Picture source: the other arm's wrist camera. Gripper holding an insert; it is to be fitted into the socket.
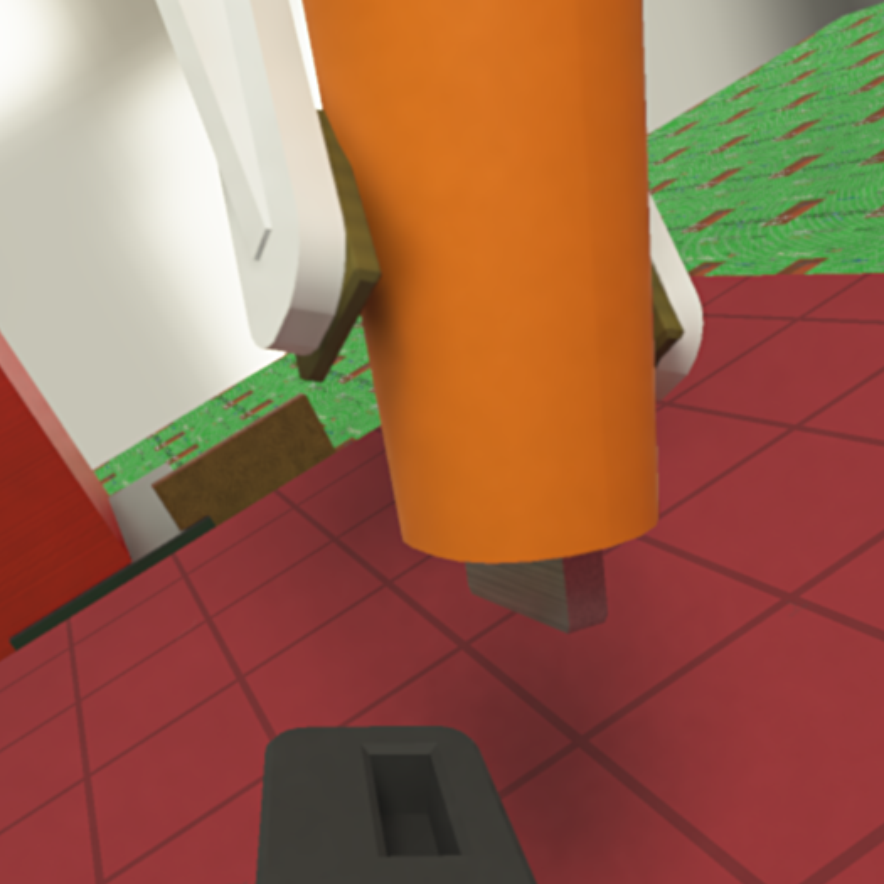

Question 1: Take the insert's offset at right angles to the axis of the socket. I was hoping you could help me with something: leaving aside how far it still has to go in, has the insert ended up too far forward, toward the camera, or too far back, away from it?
back
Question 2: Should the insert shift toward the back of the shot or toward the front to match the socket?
Toward the front
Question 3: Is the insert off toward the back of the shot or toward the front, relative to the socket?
Toward the back
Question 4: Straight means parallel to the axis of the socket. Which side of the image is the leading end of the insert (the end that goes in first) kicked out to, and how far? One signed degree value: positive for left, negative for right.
-9°
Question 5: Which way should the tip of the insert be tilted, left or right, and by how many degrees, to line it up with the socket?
Left, 9 degrees
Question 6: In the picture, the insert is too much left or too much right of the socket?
Too much right
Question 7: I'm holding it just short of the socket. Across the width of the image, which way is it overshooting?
To the right.
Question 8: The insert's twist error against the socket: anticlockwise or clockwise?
The twist error is anticlockwise.
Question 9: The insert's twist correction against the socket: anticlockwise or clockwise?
The twist correction is clockwise.
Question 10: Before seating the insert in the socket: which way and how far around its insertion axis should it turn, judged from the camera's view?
clockwise 19°
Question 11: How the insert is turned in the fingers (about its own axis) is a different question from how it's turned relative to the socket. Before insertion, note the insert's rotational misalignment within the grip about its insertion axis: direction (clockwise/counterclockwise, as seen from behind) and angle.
Clockwise, 2°
